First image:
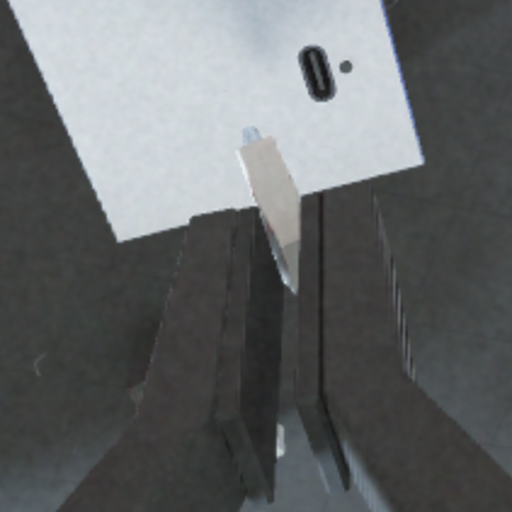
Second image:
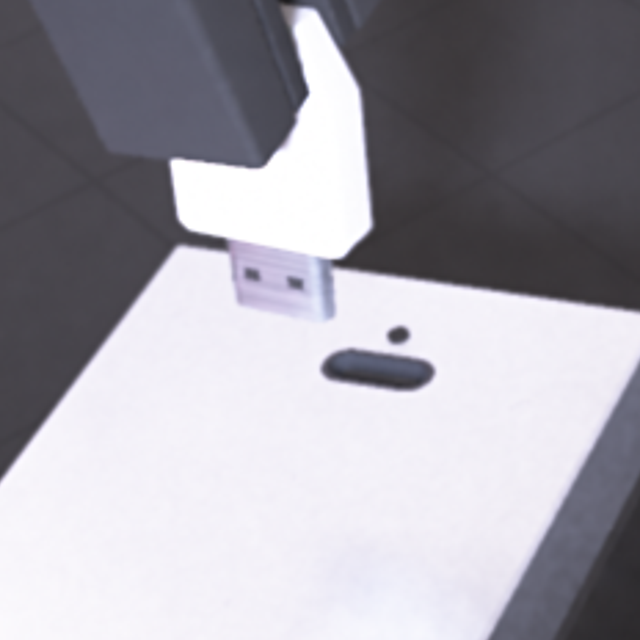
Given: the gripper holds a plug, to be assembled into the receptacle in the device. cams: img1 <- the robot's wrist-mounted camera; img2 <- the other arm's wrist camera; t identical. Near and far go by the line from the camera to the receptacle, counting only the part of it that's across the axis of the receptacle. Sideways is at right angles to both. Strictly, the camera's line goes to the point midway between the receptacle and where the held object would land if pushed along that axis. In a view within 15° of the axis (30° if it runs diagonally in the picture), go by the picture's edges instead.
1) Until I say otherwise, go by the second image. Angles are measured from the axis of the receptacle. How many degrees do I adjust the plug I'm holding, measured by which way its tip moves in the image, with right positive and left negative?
9°
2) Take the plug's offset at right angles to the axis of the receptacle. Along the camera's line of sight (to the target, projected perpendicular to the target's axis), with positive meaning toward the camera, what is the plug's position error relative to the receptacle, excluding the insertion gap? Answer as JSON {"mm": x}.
{"mm": 8.2}
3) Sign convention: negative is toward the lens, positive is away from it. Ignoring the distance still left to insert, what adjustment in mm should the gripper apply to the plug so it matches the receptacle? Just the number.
8.2
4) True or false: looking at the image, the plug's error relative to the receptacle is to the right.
False
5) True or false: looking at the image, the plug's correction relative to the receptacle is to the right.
True
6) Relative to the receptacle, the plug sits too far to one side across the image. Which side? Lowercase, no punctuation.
left
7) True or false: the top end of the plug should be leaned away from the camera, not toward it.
False
